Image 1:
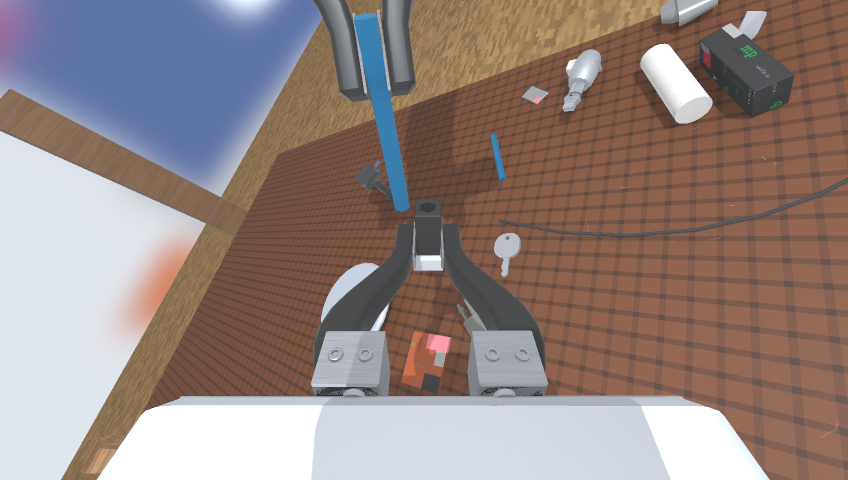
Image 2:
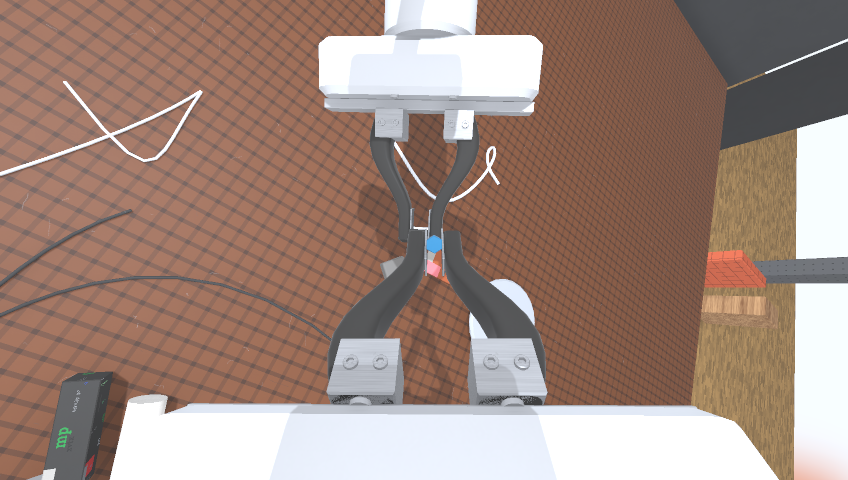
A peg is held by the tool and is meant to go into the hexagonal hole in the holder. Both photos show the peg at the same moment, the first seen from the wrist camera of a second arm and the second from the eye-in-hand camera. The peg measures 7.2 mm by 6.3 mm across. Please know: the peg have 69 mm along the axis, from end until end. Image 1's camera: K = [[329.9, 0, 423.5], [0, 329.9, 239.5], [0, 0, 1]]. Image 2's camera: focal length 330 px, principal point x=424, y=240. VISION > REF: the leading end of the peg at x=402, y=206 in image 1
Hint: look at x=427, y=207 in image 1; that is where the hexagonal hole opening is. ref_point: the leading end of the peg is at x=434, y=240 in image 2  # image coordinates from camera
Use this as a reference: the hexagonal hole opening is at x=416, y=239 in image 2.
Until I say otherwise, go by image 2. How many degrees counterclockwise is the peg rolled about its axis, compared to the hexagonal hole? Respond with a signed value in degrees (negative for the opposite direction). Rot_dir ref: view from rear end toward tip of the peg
7
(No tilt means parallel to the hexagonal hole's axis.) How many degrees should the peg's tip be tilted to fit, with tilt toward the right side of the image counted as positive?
5°
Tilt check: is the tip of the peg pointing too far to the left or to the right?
left
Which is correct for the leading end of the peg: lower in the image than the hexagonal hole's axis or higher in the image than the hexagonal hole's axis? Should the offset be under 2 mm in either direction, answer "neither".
neither
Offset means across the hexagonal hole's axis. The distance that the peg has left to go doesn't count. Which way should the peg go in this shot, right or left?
It should go left.
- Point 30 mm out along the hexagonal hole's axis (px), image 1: x=427, y=142
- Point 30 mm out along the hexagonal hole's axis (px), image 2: x=408, y=241
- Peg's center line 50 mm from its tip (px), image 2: x=434, y=243
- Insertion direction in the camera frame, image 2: [0.12, -0.04, 0.99]
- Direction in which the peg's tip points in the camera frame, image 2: [0.03, -0.02, 1.00]
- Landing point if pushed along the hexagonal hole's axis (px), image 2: x=434, y=240
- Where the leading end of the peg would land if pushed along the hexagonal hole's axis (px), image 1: x=402, y=207
